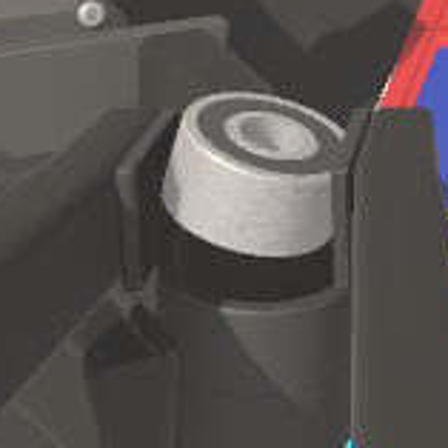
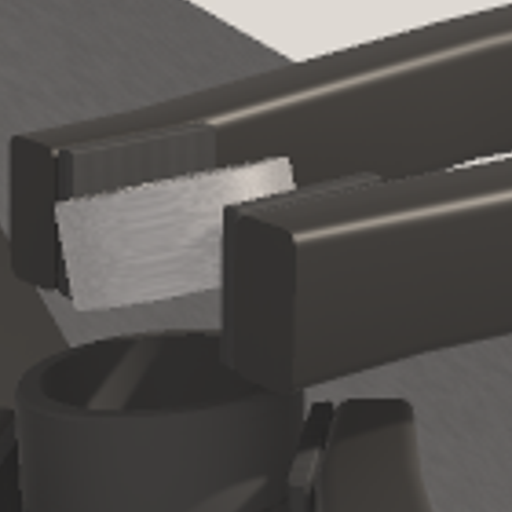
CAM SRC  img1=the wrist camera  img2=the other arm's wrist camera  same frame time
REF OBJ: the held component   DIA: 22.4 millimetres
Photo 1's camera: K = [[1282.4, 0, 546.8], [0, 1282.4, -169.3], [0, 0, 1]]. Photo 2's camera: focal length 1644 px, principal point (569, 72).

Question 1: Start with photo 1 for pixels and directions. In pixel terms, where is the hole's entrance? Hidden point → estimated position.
(265, 254)

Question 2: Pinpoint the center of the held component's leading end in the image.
(249, 205)

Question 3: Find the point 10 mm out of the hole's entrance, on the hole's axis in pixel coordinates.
(270, 183)

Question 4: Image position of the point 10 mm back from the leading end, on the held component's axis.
(272, 134)

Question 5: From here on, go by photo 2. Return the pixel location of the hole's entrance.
(161, 369)

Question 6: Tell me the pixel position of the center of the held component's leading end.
(193, 282)

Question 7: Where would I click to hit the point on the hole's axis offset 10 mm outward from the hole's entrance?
(155, 269)

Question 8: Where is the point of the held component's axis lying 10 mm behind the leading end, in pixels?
(173, 180)

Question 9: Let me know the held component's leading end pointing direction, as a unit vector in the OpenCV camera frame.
[0.20, 0.98, 0.00]

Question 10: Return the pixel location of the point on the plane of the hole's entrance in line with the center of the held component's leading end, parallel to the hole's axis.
(197, 364)

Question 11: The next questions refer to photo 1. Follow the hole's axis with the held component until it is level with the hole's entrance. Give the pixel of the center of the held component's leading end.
(246, 265)

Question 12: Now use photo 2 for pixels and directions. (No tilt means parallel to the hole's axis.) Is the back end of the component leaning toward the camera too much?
No

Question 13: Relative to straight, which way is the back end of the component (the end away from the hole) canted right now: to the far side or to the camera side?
Far side

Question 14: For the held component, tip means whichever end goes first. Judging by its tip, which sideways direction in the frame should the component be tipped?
Left

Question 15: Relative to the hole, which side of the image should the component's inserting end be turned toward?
Left

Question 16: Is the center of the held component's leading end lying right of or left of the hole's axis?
right

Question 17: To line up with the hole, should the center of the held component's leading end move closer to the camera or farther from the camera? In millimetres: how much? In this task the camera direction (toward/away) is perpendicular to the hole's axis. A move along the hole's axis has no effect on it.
0.3 mm closer

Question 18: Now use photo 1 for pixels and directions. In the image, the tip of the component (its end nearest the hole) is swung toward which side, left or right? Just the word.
left

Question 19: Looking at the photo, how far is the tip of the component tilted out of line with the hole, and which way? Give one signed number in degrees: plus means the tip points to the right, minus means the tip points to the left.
-13°
